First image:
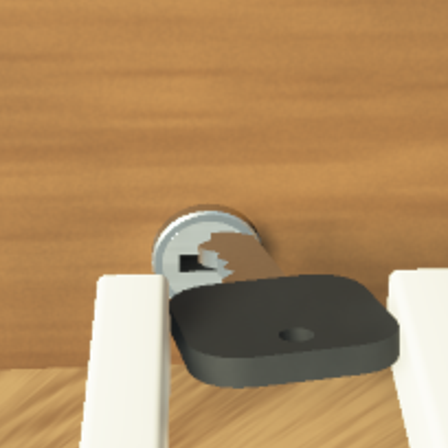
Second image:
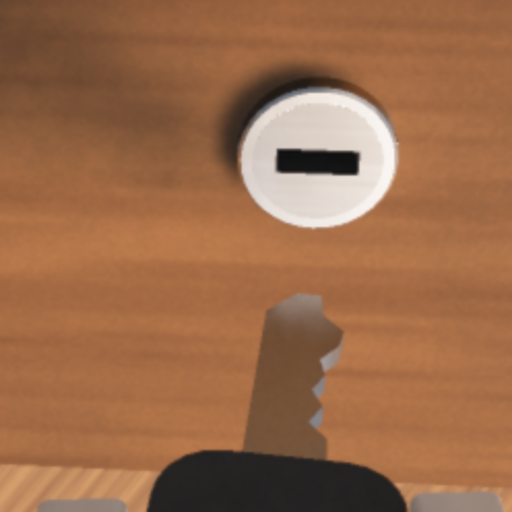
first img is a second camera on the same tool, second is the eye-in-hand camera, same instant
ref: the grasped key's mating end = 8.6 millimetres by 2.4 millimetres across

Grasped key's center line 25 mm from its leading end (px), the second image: (283, 481)
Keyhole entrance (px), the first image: (208, 262)

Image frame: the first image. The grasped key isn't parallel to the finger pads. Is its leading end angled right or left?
Left
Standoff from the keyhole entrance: 12 mm
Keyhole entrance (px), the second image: (317, 161)
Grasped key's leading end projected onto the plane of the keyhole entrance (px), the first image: (212, 202)
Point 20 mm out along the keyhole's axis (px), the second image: (322, 257)
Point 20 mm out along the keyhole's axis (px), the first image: (219, 329)
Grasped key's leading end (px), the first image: (220, 240)

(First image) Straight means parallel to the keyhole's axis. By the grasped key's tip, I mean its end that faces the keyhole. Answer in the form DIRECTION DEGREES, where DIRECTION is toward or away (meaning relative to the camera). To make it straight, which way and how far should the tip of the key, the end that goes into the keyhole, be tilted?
toward 9
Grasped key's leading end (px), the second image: (309, 302)

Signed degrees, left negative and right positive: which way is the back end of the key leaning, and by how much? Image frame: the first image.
+8°

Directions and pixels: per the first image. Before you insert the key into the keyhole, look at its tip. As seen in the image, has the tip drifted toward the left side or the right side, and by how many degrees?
The left side, 8 degrees
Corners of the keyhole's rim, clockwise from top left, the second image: (276, 147), (360, 151), (358, 175), (275, 172)
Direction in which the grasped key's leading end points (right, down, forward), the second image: [0.16, -0.69, 0.70]
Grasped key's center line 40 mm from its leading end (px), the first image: (290, 340)
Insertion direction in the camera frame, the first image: [-0.07, -0.37, 0.92]
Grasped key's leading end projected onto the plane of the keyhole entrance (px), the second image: (306, 242)

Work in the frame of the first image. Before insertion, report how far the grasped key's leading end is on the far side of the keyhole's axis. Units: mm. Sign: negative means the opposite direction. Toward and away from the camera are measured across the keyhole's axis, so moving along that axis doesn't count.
-10
